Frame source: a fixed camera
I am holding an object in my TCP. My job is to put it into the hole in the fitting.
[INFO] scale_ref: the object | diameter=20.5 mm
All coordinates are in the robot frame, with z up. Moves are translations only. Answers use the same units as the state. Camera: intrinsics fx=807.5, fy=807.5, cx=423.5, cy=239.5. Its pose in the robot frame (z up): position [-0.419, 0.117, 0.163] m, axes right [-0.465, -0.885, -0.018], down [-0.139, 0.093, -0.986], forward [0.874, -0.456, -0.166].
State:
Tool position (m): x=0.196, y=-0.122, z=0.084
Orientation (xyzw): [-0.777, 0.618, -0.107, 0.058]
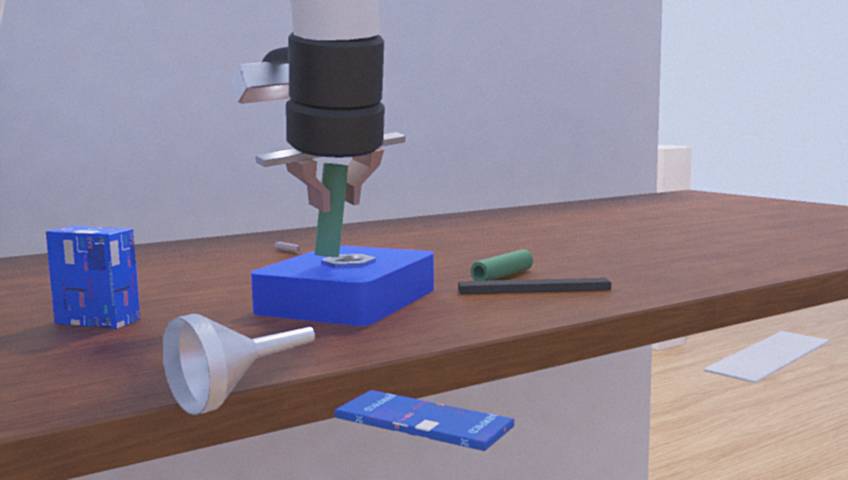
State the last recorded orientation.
[-0.777, 0.618, -0.107, 0.058]
